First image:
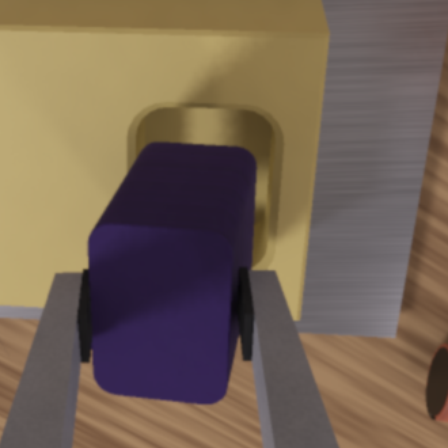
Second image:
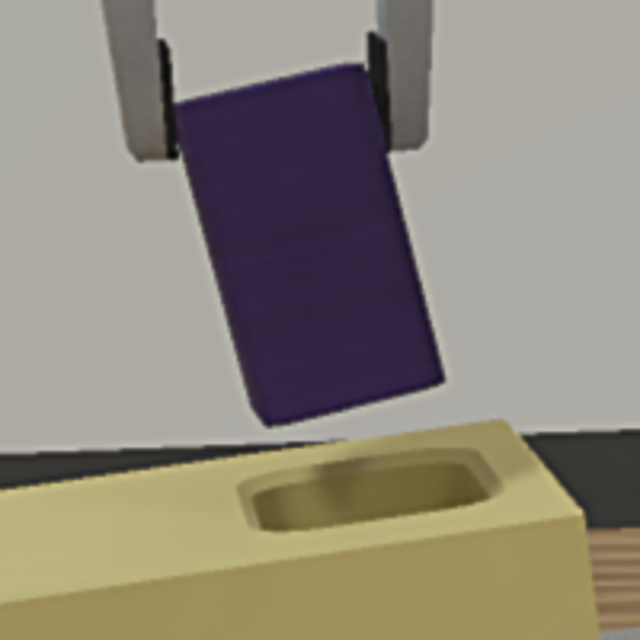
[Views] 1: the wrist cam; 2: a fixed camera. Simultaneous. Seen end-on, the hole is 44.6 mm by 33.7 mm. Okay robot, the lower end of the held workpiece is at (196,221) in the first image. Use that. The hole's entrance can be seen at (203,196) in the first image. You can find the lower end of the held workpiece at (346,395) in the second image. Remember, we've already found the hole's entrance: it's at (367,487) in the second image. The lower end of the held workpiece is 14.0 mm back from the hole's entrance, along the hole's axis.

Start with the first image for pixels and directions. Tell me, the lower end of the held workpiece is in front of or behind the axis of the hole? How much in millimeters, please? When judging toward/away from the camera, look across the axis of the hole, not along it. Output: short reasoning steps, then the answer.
The first image: leading end at (196,221), hole at (203,196)
The second image: leading end at (346,395), hole at (367,487)
Let g be the gap along the axis, d the offset away from the first image's camera, and s the offset to the right in the first image
s ≈ -1.0 mm
In the first image it looks 5.8 mm out along the axis: 0.44 g + 0.9 d = 5.8
In the second image it looks 13.9 mm out along the axis: 0.98 g - 0.2 d = 13.9
Solving: g = 14.1 mm, d = -0.4 mm
=> 0.4 mm in front
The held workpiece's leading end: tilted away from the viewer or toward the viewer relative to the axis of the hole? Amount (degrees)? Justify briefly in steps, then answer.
If it were straight, the held workpiece would be seen about 28° from end-on
It's seen about 25° from end-on
Its rear end leans 28 - 25 = 3° toward the viewer, so its leading end points away from the viewer
=> 3 deg away
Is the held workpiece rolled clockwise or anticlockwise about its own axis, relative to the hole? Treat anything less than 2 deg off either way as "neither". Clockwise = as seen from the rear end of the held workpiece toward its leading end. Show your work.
Across its leading end, its midline runs from (139,216) to (254,225)
Matched to the hole, that would run from (139,216) to (254,226)
So it's rolled about 1° anticlockwise
=> neither
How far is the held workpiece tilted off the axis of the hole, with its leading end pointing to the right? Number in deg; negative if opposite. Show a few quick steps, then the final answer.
Leading end at (196,221)
30 mm back along its center line: (174,279)
If it were straight, that would be at (188,288)
The difference has a component of 15.8 px to the left
At about 4.85 px/mm, that's 15.8 / 4.85 = 3.3 mm
Its rear end leans asin(3.3 / 30) = 6° that way, so its leading end points to the right
=> 6
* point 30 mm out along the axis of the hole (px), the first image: (197,257)
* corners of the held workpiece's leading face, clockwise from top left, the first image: (138,140), (258,147), (250,297), (140,287)
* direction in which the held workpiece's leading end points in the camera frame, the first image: [0.20, -0.46, 0.87]
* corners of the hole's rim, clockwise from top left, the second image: (245,477), (460,445), (499,499), (265,534)
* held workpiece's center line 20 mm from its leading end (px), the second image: (311,263)
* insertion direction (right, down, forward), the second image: [0.10, 0.95, 0.31]
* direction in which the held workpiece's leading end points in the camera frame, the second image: [0.22, 0.94, 0.27]
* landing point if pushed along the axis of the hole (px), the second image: (360,488)
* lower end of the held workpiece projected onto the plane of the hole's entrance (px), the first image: (199,194)
